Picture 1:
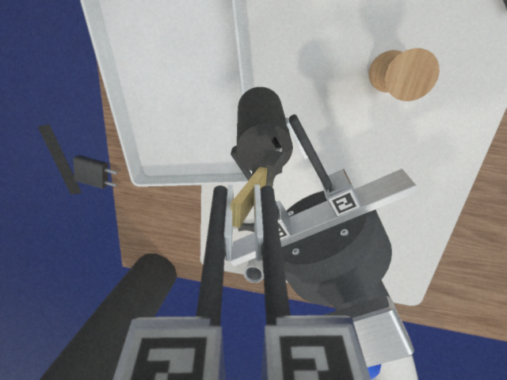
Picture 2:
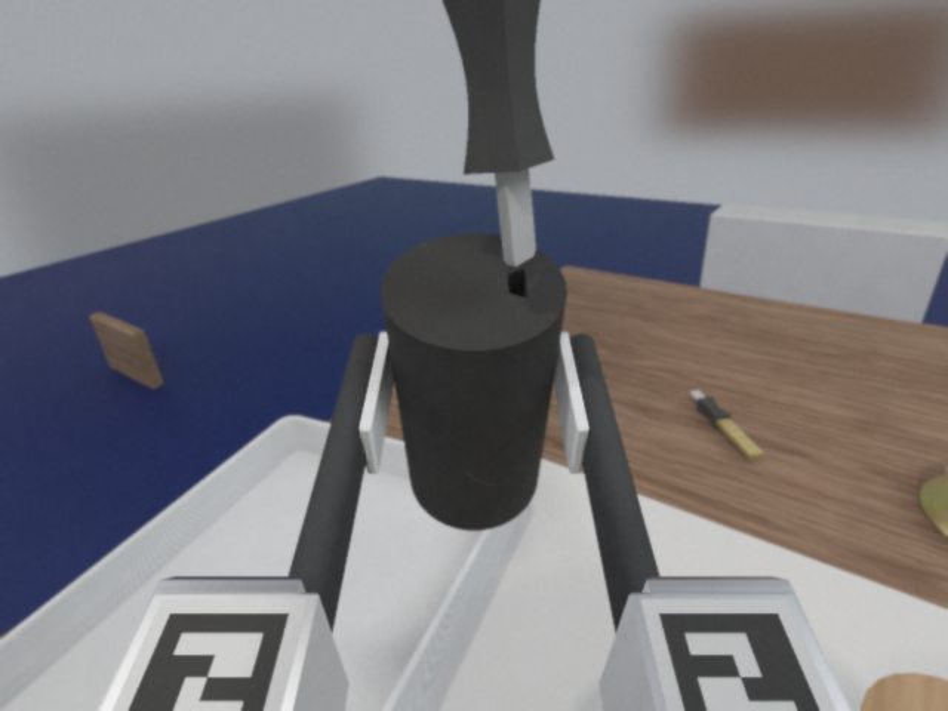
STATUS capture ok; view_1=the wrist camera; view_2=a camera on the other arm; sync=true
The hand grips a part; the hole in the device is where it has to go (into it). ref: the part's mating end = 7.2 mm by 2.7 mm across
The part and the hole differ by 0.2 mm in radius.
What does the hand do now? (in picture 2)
Swing the part's rear end 9.4 deg right and 20.7 deg toward the camera, pivoting on its tip. Turn it 31.7 deg counterclockwise, as seen from its rear end. Shift the part 2.9 mm away from the camera. Then guide it straight in.
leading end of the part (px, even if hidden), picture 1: (279, 153)
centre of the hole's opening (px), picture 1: (276, 143)
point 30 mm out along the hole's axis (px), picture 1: (281, 174)
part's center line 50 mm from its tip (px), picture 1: (254, 188)
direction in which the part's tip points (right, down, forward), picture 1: [0.27, -0.38, 0.89]
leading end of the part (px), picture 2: (518, 261)
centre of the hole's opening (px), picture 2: (517, 282)
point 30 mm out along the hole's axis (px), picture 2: (530, 101)
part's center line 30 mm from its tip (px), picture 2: (497, 45)
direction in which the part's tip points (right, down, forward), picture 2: [0.13, 0.90, 0.41]
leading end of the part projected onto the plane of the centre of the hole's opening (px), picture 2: (516, 293)
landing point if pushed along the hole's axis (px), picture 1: (277, 147)

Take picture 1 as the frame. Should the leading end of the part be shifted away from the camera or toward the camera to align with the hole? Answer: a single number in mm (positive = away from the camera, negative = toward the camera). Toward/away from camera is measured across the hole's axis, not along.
-2.8

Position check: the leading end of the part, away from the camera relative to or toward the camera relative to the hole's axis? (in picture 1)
away

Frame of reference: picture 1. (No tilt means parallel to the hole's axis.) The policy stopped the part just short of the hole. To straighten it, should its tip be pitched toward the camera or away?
Its tip should be pitched toward the camera.
